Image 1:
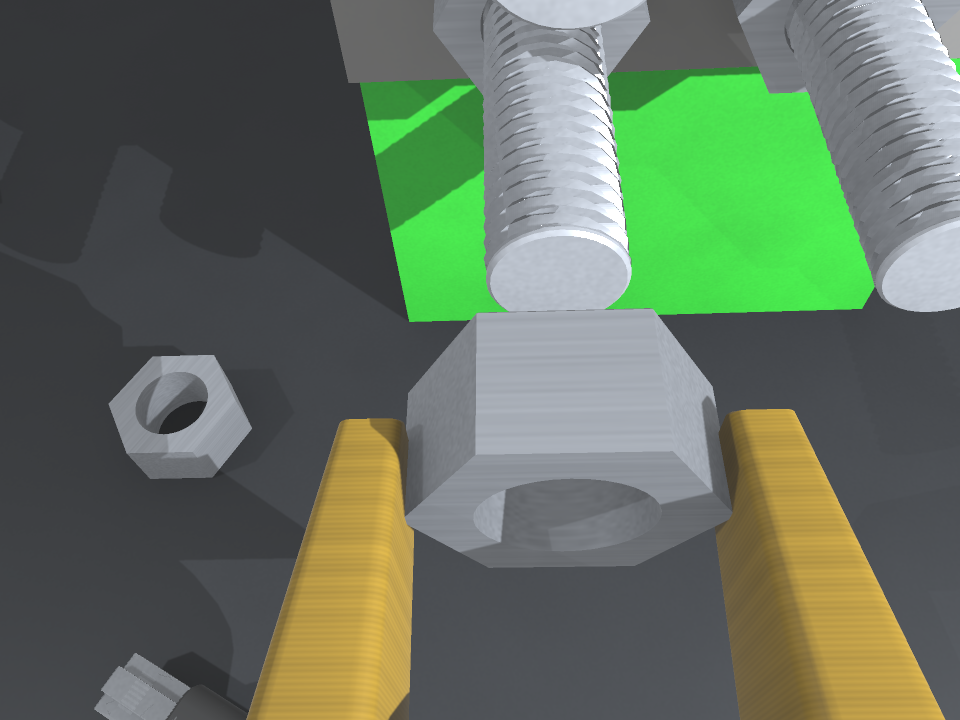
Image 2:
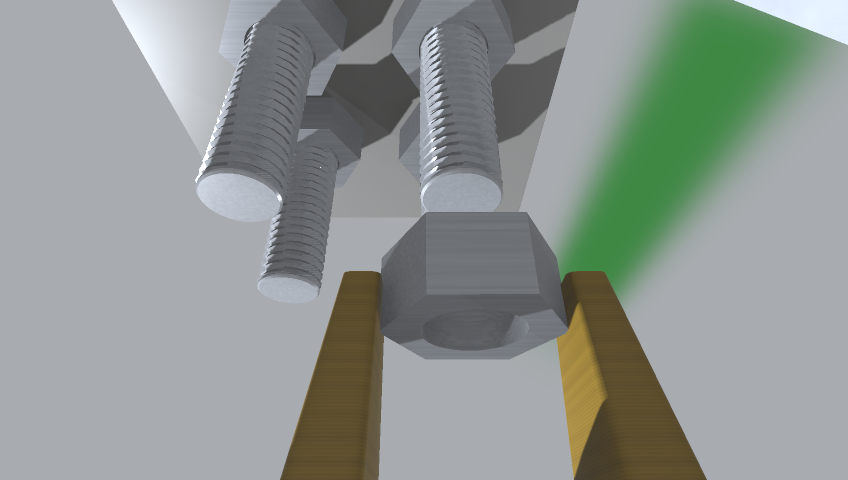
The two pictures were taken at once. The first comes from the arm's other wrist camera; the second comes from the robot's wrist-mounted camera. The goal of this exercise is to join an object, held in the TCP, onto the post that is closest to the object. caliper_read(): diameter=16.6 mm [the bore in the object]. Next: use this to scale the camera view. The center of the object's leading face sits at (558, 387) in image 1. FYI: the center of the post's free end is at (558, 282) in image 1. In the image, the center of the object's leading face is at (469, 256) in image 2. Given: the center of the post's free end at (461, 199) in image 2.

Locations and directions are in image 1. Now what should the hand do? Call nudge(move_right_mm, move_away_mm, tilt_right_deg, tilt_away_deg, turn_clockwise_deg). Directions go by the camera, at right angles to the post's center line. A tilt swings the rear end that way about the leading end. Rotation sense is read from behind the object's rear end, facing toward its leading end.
nudge(0.7, -0.5, 0, 0, 0)
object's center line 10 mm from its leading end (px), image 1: (564, 481)
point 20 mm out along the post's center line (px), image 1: (570, 452)
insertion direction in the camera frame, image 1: [0.00, -0.84, 0.55]
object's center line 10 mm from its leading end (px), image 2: (472, 310)
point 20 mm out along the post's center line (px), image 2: (467, 296)
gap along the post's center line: 13 mm
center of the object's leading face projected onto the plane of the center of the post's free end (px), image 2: (465, 197)
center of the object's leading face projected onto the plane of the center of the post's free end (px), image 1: (552, 285)
